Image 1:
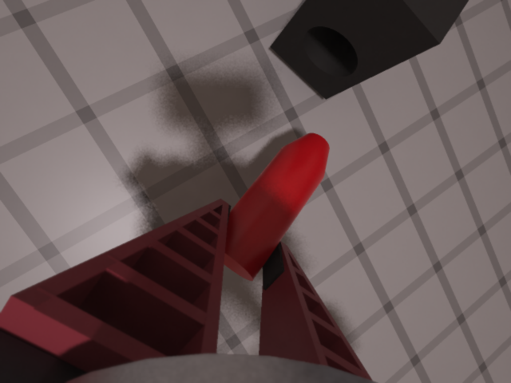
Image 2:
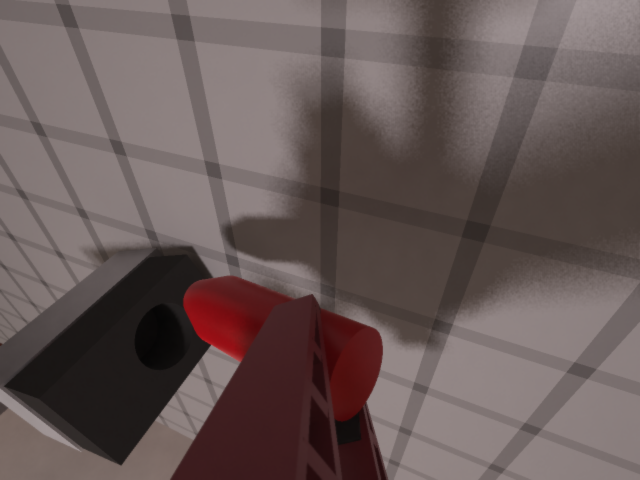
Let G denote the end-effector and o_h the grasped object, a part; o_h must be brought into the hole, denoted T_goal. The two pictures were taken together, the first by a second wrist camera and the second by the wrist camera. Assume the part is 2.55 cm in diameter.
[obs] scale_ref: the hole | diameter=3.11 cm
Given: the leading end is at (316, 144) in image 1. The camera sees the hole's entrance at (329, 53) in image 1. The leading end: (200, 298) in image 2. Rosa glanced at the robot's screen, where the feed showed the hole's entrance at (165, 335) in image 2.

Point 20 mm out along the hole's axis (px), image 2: (193, 338)

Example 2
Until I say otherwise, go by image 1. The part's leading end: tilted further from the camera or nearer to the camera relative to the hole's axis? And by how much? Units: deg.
Further, 15°

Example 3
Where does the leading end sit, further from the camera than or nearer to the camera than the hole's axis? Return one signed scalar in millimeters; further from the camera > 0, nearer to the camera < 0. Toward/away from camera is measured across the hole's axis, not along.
8.8

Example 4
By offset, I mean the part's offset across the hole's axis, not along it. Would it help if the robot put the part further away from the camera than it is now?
No
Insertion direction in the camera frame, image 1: [0.57, -0.81, 0.13]
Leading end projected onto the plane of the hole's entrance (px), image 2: (141, 296)

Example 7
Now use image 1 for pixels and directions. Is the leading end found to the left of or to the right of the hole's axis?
Right

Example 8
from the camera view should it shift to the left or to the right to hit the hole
to the left
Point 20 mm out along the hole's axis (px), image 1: (307, 83)
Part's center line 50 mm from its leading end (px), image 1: (261, 217)
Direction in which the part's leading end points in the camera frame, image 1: [0.57, -0.72, 0.39]
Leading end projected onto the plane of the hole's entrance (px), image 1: (357, 85)
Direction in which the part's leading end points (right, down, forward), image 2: [-0.76, -0.17, 0.62]
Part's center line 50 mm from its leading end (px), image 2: (291, 341)

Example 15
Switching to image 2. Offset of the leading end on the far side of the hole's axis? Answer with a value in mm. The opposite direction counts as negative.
-15.8
